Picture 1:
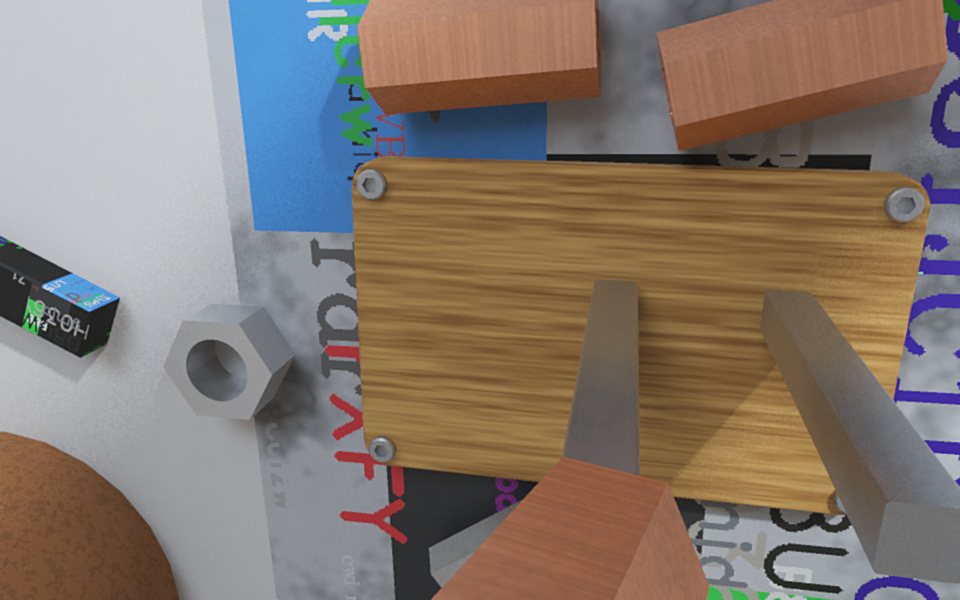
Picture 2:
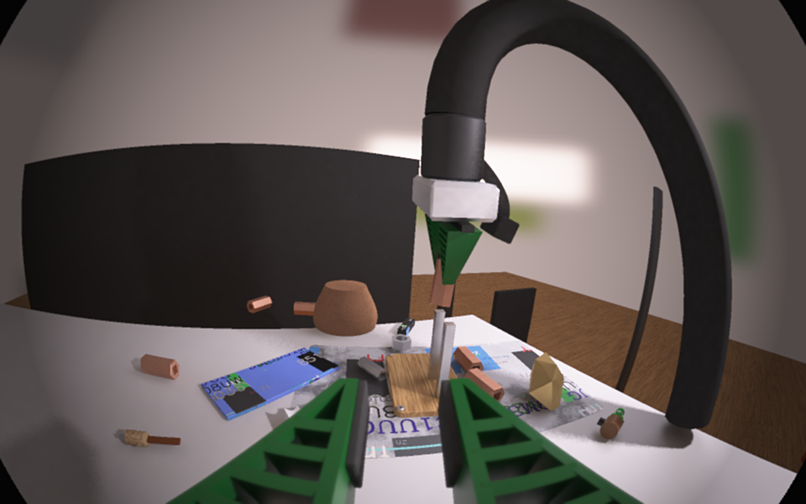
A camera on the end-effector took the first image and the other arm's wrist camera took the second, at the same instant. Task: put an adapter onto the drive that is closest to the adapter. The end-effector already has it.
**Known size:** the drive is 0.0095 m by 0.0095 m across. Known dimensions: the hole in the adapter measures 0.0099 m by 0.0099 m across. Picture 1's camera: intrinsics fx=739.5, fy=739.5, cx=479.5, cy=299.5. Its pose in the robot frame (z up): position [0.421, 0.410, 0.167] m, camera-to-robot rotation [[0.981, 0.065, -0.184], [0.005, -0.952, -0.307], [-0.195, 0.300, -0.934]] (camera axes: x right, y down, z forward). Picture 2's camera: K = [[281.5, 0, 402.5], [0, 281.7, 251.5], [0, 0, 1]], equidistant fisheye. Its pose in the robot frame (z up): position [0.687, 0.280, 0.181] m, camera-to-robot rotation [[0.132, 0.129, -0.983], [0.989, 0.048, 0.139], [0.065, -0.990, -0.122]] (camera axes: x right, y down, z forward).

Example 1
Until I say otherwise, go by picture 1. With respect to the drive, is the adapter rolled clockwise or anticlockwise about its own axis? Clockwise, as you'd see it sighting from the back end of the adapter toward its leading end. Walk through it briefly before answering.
Across its leading end, its midline runs from (511, 526) to (703, 583)
Matched to the drive, that would run from (511, 531) to (703, 578)
So it's rolled about 3° clockwise
Answer: clockwise
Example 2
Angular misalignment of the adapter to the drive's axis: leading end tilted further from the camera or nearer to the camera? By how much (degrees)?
further, 9°
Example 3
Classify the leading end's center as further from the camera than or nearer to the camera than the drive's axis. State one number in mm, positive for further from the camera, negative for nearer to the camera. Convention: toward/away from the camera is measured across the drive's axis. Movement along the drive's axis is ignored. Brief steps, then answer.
Picture 1: leading end at (602, 553), drive at (597, 505)
Picture 2: leading end at (439, 305), drive at (439, 310)
Let g be the gap along the axis, d the offset away from picture 1's camera, and s the offset to the right in picture 1
s ≈ 1.0 mm
In picture 1 it looks 5.1 mm out along the axis: 0.54 g + 0.84 d - 0.01 s = 5.1
In picture 2 it looks 5.9 mm out along the axis: 0.95 g - 0.09 d - 0.3 s = 5.9
Solving: g = 6.7 mm, d = 1.8 mm
Answer: +1.8
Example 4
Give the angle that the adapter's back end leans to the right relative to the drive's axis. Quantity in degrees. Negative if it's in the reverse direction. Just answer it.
-12
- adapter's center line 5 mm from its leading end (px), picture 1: (591, 574)
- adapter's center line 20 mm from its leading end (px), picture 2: (442, 285)
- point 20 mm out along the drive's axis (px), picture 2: (441, 292)
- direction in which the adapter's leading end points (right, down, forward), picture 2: [-0.20, 0.97, -0.11]
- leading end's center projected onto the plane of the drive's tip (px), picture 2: (438, 311)
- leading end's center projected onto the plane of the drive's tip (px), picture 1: (604, 519)
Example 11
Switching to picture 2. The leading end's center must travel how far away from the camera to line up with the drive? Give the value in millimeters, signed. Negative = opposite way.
+1.4
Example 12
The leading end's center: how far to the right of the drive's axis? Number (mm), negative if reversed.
-1.4
